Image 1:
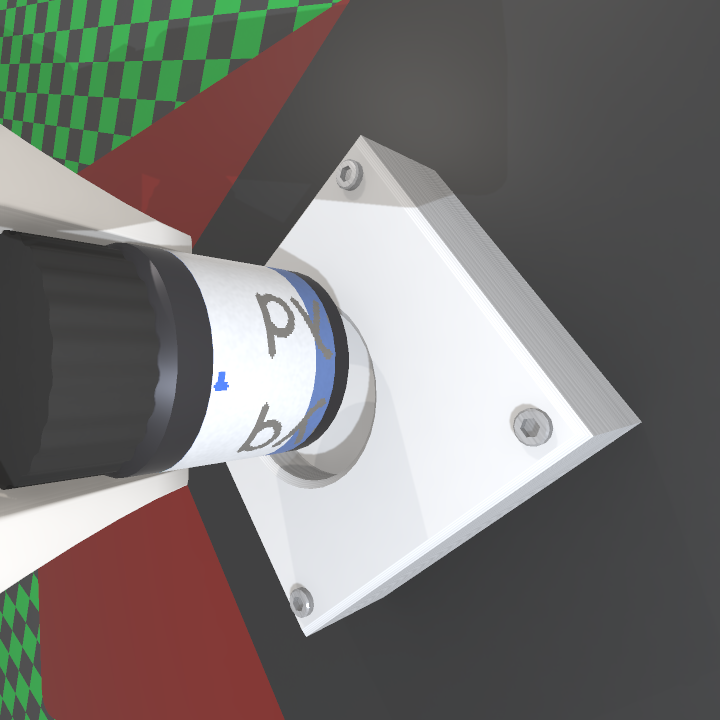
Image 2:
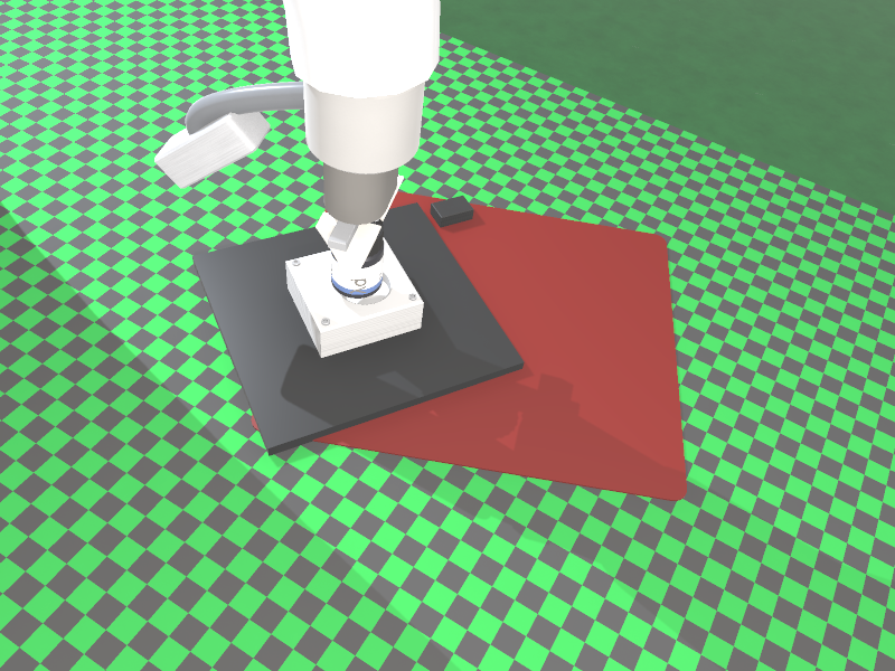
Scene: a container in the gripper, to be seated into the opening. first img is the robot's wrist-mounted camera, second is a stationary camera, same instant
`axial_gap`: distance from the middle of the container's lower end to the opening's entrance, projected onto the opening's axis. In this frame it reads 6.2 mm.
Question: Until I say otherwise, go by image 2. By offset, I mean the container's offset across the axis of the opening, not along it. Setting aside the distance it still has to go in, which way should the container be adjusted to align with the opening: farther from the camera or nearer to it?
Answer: Farther
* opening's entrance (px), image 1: [300, 392]
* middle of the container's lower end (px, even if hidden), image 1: [289, 361]
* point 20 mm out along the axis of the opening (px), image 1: [216, 396]
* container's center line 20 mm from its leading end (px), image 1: [195, 360]
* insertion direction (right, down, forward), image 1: [0.64, 0.01, 0.77]
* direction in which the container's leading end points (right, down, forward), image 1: [0.64, 0.01, 0.77]
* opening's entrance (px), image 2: [364, 283]
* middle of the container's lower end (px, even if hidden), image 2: [356, 281]
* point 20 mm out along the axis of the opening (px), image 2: [364, 261]
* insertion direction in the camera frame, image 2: [-0.10, 0.64, 0.76]
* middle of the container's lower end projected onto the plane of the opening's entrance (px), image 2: [356, 288]
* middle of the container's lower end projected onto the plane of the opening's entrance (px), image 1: [312, 361]
